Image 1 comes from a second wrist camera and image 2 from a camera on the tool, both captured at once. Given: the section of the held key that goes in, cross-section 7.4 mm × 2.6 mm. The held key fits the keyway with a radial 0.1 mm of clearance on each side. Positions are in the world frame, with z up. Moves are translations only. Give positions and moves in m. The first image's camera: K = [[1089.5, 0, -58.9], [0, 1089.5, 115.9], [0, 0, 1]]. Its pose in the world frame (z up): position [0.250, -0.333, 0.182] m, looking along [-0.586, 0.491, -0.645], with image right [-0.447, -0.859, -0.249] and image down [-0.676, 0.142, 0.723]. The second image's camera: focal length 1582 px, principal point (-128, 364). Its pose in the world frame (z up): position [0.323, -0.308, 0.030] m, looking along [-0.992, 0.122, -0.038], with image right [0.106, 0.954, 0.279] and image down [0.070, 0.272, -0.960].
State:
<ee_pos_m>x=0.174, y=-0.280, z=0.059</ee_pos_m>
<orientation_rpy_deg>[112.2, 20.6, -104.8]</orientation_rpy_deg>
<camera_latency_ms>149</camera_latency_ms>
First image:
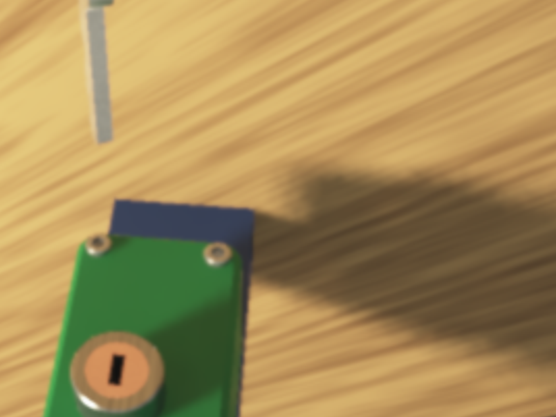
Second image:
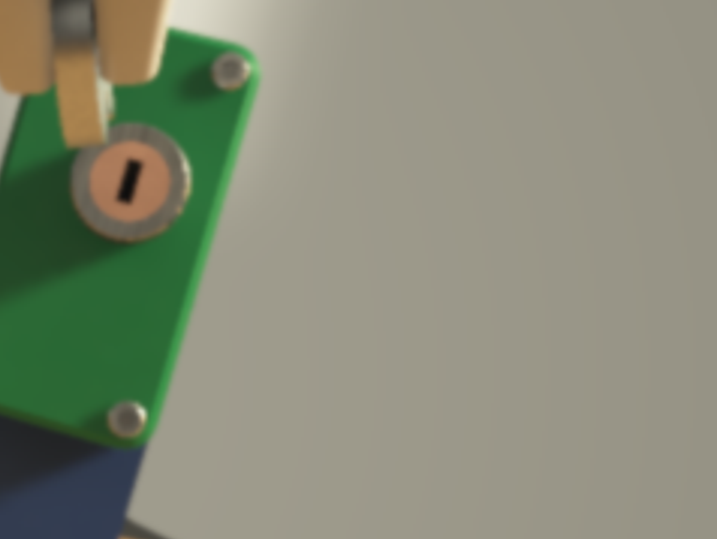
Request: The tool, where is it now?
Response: x=0.174, y=-0.280, z=0.059
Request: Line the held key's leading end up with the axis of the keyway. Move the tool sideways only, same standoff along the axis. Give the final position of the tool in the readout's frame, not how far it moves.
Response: x=0.175, y=-0.276, z=0.059
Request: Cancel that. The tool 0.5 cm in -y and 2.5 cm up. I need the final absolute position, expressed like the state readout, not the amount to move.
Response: x=0.174, y=-0.285, z=0.084
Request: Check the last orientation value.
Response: [112.2, 20.6, -104.8]
